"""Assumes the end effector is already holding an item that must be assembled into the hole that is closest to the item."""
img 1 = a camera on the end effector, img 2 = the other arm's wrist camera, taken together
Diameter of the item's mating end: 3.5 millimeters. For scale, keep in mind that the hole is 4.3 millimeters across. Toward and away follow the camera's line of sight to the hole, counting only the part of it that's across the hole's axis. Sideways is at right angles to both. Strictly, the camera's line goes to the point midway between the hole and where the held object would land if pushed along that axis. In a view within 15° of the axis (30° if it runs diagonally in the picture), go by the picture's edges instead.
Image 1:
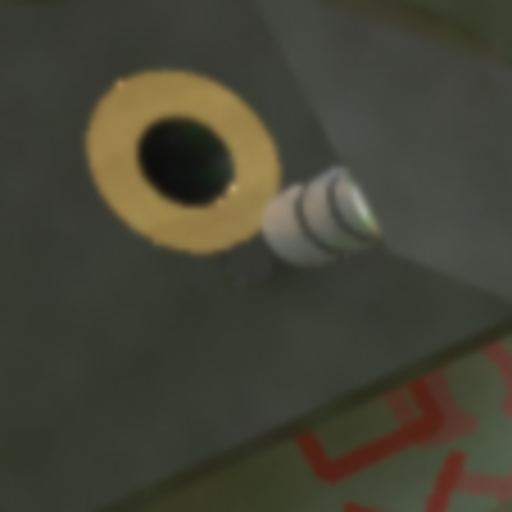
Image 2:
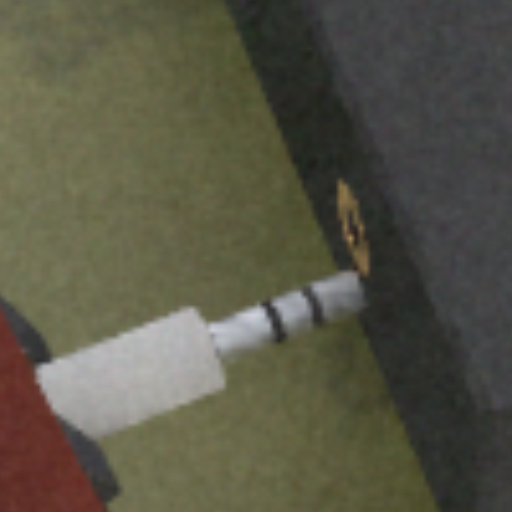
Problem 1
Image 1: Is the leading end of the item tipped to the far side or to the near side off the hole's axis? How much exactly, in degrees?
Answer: 7° to the near side

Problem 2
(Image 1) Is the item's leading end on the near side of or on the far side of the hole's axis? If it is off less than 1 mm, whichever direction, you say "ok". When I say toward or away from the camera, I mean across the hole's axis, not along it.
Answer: far side

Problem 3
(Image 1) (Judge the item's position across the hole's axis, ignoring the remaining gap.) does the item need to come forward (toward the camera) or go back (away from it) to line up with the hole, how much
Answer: forward, 3 mm

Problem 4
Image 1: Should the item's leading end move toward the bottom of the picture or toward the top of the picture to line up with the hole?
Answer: up

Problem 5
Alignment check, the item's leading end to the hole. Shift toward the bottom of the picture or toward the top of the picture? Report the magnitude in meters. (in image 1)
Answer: 0.005 m up
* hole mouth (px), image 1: [185, 162]
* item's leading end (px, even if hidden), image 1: [296, 230]
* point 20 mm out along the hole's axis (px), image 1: [318, 93]
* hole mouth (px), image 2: [353, 227]
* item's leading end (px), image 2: [361, 286]
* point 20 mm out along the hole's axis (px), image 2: [117, 292]
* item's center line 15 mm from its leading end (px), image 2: [195, 352]
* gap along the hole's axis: 0.000 m
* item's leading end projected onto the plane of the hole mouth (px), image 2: [365, 285]
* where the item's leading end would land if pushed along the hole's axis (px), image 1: [294, 231]
